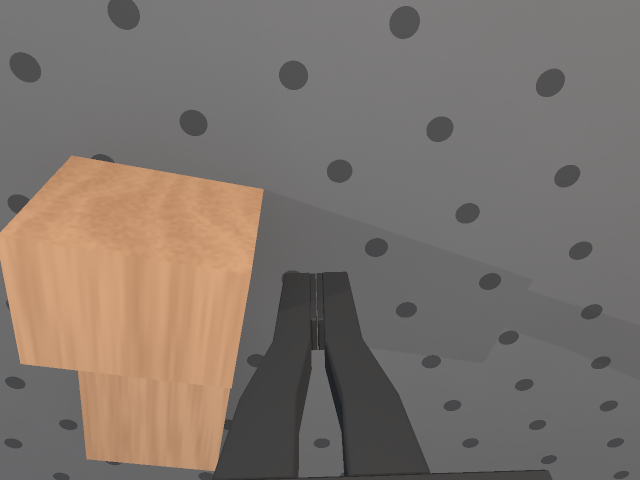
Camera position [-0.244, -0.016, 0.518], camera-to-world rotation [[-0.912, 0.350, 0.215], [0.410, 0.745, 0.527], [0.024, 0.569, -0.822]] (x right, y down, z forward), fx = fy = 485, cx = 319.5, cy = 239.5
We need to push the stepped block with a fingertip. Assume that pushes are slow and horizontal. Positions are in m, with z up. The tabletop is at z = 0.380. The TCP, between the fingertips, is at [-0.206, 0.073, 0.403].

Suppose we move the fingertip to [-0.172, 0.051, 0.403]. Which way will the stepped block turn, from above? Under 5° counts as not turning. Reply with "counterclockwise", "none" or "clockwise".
counterclockwise

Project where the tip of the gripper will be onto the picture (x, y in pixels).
[183, 275]

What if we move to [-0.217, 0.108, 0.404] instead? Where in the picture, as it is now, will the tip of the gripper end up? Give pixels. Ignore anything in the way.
[390, 349]

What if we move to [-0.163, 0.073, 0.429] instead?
[180, 396]

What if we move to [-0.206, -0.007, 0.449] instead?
[93, 110]

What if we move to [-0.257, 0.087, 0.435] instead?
[532, 345]

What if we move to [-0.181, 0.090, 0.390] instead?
[274, 320]

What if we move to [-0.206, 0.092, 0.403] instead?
[340, 329]
